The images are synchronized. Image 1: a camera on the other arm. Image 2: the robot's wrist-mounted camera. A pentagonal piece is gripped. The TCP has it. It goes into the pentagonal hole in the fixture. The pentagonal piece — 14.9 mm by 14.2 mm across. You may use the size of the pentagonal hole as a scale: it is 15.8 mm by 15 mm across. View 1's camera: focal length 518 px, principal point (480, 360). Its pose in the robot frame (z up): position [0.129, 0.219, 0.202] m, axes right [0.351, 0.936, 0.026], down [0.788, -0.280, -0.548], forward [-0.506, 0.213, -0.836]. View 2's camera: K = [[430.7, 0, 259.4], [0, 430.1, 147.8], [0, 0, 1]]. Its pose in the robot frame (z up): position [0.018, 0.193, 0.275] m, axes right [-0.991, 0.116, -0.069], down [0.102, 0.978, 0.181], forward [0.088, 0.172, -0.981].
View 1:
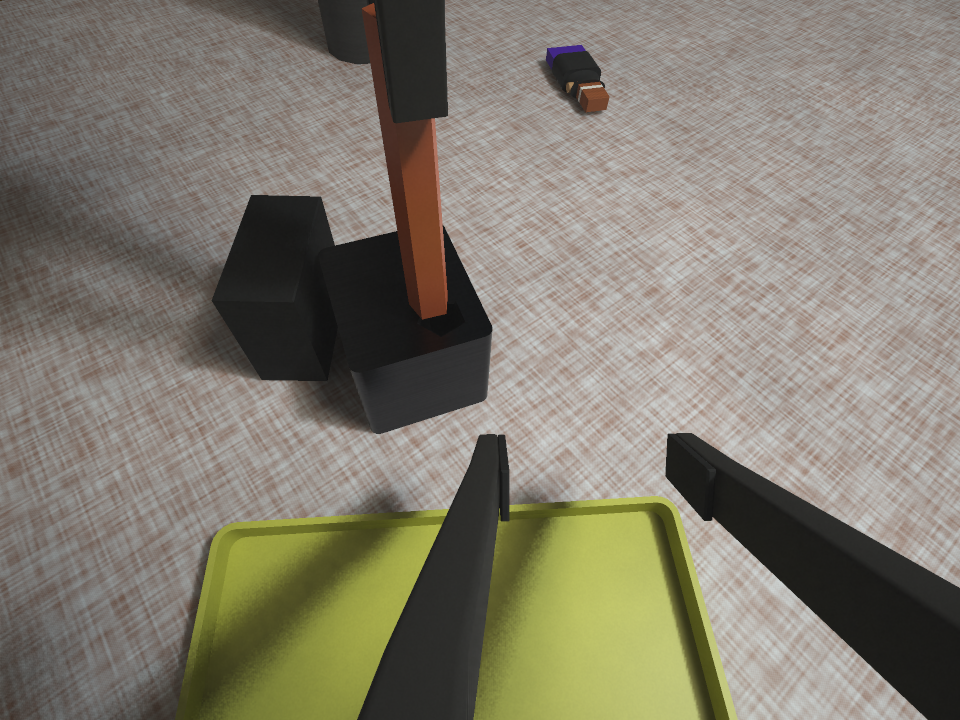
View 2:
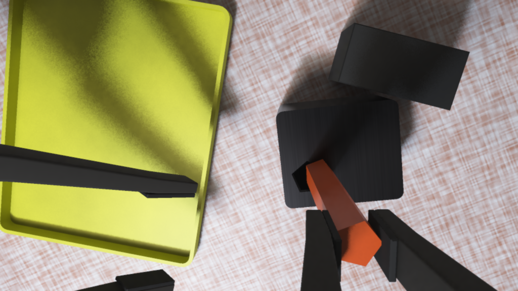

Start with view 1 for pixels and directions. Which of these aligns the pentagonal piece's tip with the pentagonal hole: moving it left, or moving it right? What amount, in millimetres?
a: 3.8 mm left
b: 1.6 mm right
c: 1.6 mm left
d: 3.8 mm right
d
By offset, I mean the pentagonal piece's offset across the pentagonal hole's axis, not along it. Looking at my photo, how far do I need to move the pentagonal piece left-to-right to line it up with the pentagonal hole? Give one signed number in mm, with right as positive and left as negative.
+3.8 mm
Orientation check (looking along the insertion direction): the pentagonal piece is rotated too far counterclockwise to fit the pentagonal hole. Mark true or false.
False
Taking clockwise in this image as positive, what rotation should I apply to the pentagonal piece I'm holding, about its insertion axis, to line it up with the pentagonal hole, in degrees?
-21°
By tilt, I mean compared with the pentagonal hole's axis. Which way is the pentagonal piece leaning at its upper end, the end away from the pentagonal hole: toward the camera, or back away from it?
Back away from it
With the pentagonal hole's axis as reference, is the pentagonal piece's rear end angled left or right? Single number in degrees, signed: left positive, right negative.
+1
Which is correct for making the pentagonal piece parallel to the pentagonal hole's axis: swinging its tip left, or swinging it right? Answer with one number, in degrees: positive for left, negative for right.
+1
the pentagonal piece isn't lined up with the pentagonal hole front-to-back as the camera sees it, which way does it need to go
forward, toward the camera
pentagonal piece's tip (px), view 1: (430, 304)
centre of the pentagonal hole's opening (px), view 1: (441, 316)
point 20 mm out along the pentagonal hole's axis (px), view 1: (439, 280)
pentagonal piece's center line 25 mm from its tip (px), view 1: (424, 253)
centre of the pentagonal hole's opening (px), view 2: (308, 177)
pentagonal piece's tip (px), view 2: (318, 173)
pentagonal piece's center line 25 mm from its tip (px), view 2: (325, 185)
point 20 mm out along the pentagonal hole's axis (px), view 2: (310, 187)
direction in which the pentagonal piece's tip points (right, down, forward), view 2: [0.01, -0.17, 0.99]
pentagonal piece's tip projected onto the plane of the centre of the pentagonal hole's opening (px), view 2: (318, 172)
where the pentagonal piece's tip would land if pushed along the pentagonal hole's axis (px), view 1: (430, 307)
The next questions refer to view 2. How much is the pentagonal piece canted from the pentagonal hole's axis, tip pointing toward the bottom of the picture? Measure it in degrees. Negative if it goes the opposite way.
+1
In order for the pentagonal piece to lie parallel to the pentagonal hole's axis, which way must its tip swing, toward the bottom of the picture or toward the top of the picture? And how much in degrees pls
1° up
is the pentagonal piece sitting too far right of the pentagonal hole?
yes
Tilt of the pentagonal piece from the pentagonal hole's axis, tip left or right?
left
